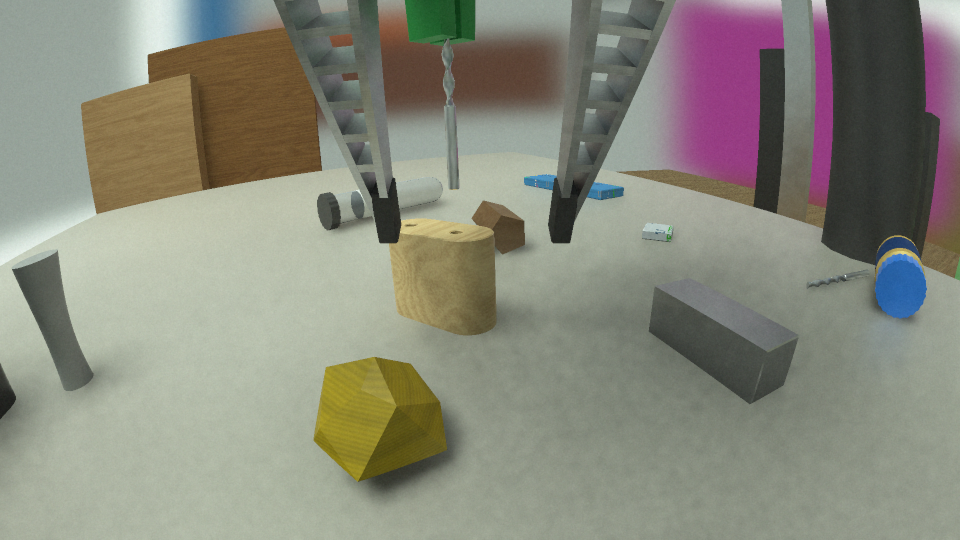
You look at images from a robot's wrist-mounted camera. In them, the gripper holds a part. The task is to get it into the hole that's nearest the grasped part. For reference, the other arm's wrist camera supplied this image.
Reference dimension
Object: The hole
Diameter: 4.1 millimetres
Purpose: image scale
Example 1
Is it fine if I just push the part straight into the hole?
Yes. It's lined up and straight, so push it straight in.

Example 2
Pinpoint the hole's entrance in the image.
(456,231)

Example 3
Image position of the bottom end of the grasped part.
(454,189)

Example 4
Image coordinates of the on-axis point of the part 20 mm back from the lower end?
(450,124)

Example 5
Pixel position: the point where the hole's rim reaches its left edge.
(450,232)

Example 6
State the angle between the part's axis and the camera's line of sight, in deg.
80

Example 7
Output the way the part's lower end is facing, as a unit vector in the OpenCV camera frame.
[0.04, 0.93, 0.35]

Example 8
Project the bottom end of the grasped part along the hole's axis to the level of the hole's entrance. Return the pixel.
(456,231)

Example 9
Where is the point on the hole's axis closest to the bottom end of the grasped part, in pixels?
(454,189)
